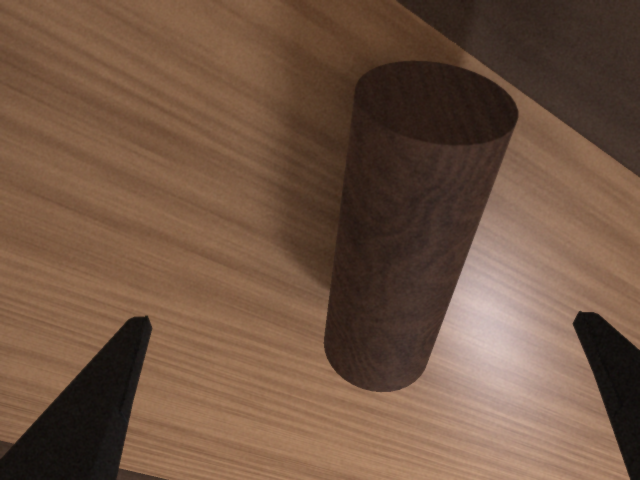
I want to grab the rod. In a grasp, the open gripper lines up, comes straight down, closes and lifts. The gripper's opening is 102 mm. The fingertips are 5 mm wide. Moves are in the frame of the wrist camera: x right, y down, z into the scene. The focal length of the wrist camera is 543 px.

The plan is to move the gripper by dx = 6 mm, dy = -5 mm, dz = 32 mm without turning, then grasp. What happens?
It's held firmly, and lifts cleanly.

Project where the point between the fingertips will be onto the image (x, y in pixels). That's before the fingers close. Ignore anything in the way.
[373, 286]
